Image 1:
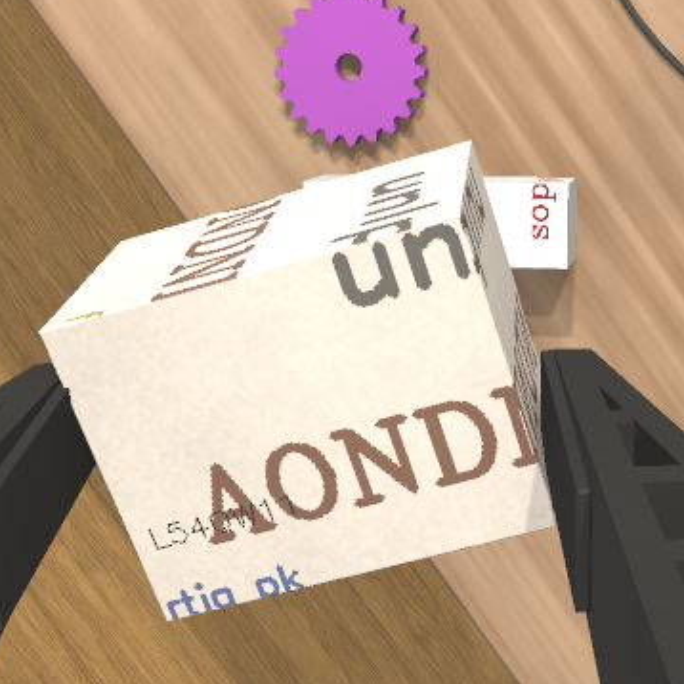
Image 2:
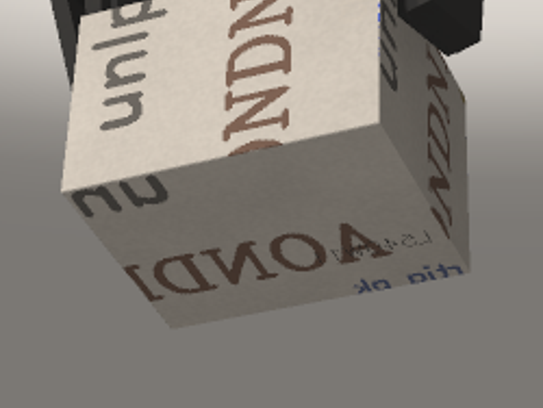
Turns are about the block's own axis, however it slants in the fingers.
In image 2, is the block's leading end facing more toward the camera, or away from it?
Toward
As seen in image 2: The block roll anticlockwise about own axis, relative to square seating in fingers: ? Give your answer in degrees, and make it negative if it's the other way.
-15.9
